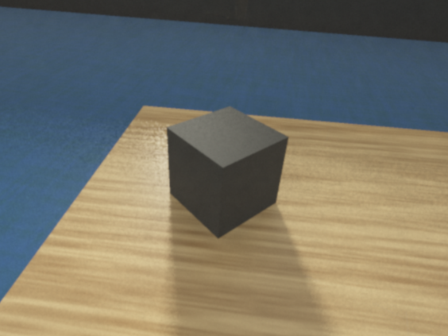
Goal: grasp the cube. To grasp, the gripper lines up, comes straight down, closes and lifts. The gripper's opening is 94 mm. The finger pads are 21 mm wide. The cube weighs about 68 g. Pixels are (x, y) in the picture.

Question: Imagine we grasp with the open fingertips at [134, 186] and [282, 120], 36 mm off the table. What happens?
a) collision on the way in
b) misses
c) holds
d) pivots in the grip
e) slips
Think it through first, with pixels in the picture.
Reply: Way in: clear.
The fingers overlap it by 6 mm from their tips.
Width at the pads: 42 mm
Once gripped, the pads press on it head-on.
Weight: about 68 g
Center of mass: [224, 167], 2 mm horizontally from the middle of where it's gripped
The pads can hold that.
Answer: c
